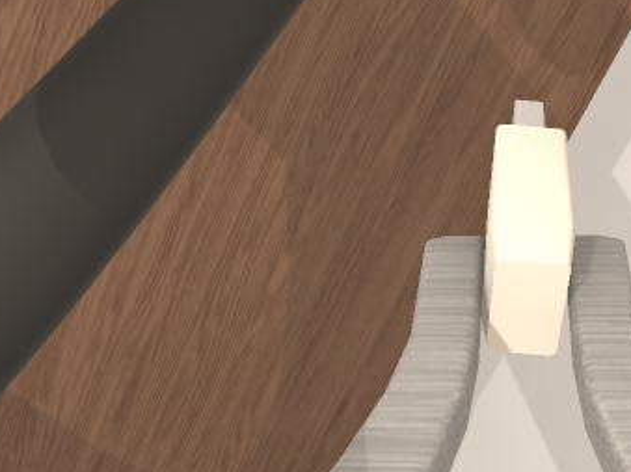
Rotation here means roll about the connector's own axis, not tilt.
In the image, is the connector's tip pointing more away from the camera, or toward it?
Away

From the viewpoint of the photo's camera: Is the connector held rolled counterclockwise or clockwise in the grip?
Clockwise

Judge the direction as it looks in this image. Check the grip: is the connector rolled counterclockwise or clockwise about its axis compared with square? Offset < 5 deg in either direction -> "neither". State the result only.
Clockwise

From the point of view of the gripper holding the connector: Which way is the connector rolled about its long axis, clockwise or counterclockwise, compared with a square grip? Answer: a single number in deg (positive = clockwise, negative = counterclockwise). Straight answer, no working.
6

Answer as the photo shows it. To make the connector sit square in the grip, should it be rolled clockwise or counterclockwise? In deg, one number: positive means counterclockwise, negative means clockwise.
6
